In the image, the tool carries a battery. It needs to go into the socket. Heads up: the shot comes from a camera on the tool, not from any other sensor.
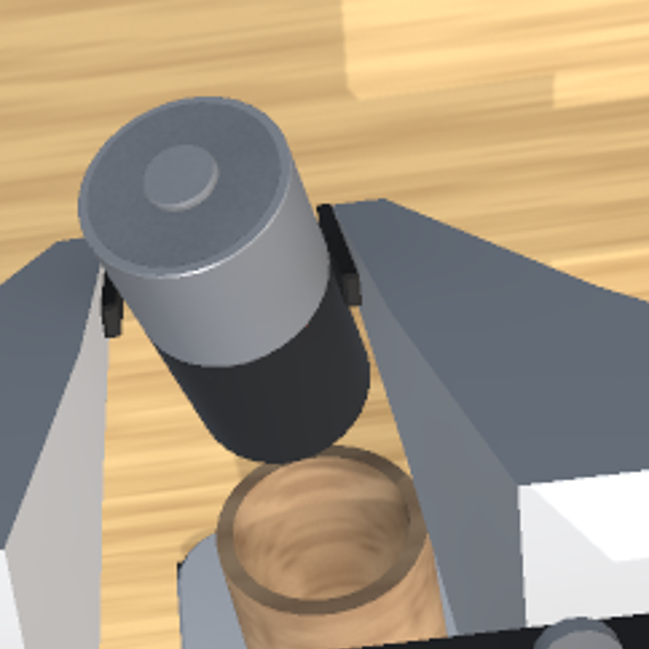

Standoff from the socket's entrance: 21.8 mm
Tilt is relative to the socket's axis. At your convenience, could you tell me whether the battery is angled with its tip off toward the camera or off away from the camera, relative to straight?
Away
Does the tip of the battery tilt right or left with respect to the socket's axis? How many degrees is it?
Right, 7 degrees
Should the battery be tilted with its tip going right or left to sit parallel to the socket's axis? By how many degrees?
Left, 7 degrees
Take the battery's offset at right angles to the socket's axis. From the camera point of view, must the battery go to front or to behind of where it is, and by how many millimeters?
To front, 8.3 mm
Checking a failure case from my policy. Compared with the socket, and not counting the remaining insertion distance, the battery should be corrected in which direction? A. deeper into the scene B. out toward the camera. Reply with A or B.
B
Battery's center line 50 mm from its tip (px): [181, 180]
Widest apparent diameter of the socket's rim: 178 px
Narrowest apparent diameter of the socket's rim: 140 px
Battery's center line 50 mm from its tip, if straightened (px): [212, 88]
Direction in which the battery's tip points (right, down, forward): [0.30, 0.60, 0.74]
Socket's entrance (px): [319, 524]
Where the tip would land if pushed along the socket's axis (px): [307, 483]
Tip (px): [282, 381]
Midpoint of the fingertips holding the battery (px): [221, 231]
